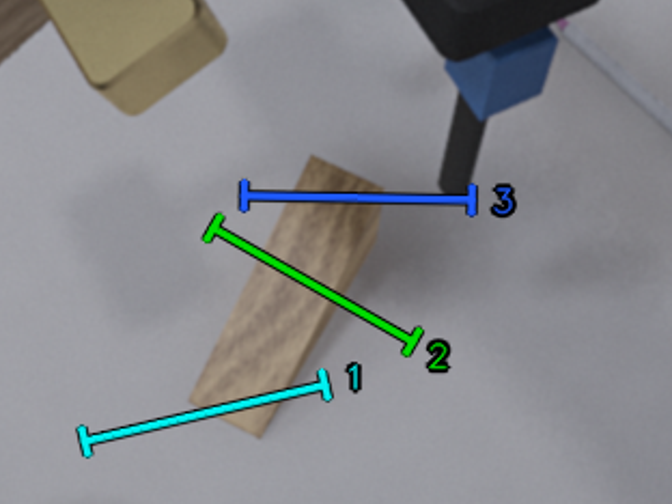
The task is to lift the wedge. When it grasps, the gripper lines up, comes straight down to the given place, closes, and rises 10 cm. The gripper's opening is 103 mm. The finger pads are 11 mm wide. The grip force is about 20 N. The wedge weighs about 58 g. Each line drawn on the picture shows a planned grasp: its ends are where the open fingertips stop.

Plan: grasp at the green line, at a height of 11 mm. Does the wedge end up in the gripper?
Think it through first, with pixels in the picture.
Open fingertips: (213, 228) and (412, 341)
Way in: clear.
The fingers overlap it by 23 mm from their tips.
Width at the pads: 34 mm
Once gripped, the pads press on it head-on.
Weight: about 58 g
Center of mass: (303, 274), 0 mm horizontally from the middle of where it's gripped
The pads can hold that.
Answer: Yes.
